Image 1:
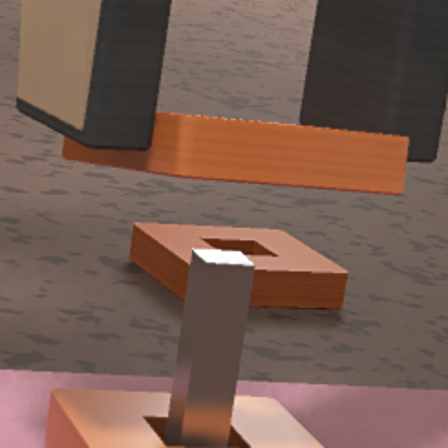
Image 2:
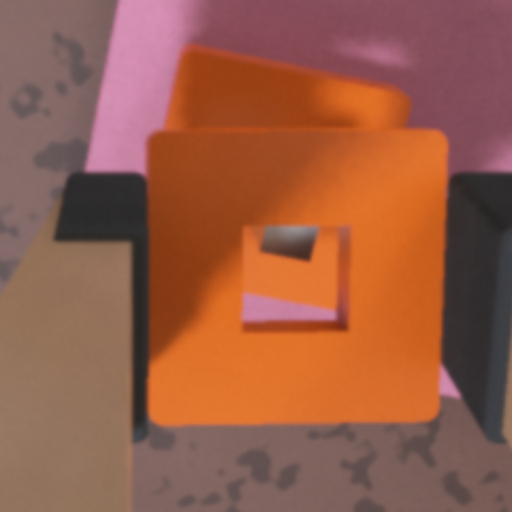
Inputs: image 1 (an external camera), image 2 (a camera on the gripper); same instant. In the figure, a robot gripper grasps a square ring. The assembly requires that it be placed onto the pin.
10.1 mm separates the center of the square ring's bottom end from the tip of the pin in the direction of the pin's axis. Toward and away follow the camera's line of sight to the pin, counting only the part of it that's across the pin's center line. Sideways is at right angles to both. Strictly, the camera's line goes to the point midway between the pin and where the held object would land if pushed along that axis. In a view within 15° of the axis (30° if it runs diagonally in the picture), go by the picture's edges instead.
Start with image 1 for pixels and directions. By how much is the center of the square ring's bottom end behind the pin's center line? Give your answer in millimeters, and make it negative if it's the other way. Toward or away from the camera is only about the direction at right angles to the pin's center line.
-1.9
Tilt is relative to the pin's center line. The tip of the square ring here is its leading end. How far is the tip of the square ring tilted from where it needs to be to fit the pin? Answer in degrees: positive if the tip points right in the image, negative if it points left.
+3°
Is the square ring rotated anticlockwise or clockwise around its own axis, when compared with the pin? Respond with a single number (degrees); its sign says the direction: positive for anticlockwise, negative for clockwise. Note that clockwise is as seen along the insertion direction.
12
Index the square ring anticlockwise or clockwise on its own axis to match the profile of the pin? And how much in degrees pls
12° clockwise
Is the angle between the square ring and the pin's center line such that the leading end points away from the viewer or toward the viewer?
Toward
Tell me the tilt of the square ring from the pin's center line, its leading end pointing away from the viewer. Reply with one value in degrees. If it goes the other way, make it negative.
-9
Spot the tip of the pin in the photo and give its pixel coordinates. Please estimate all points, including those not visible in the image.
[223, 257]
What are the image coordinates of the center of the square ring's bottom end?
[229, 177]
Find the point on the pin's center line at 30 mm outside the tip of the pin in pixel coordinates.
[260, 9]
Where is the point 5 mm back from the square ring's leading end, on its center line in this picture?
[233, 134]
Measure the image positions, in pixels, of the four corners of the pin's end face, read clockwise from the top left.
[192, 248], [239, 252], [255, 265], [207, 262]
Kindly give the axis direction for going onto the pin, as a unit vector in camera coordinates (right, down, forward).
[-0.15, 0.97, 0.20]
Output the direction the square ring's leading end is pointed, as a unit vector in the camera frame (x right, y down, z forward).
[-0.10, 0.99, 0.04]
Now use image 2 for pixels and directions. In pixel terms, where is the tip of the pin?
[291, 232]
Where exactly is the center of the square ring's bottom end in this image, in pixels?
[286, 269]
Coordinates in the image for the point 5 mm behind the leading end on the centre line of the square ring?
[293, 276]
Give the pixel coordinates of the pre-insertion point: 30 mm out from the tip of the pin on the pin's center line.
[328, 322]
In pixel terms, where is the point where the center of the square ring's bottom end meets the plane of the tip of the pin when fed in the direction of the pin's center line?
[276, 243]
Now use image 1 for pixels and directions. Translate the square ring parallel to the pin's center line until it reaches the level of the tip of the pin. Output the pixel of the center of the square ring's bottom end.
[216, 259]
